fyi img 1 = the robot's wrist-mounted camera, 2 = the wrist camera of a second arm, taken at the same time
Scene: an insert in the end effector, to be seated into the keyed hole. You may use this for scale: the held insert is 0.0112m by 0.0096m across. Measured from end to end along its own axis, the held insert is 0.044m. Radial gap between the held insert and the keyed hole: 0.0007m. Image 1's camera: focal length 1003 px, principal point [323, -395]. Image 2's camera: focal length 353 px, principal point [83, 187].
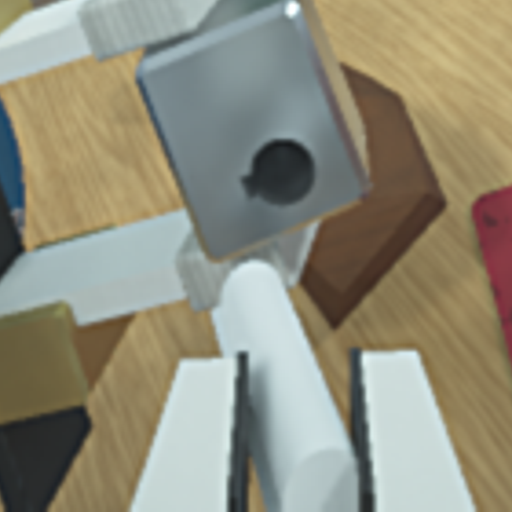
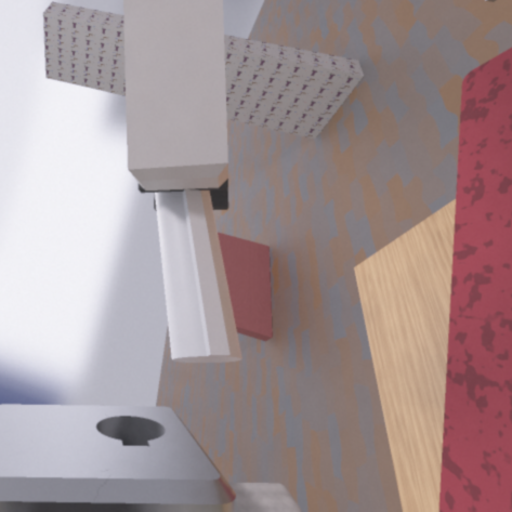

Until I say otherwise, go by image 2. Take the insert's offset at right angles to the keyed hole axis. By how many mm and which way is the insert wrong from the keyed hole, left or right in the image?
12 mm right

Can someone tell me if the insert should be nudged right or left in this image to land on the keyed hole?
It should be nudged left.

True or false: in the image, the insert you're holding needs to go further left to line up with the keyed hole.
True

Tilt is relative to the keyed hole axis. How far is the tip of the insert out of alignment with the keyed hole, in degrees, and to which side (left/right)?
3 degrees, right

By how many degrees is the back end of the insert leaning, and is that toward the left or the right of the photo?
3°, toward the left.

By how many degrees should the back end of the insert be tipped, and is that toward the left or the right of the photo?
3°, toward the right.

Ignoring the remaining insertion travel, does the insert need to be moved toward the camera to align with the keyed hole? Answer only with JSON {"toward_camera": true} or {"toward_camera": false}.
{"toward_camera": false}

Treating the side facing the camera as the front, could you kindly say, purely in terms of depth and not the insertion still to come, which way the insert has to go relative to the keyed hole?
Toward the back

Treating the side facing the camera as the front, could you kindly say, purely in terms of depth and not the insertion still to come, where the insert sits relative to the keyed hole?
In front of it

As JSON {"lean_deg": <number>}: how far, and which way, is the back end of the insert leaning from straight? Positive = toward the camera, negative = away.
{"lean_deg": -15}
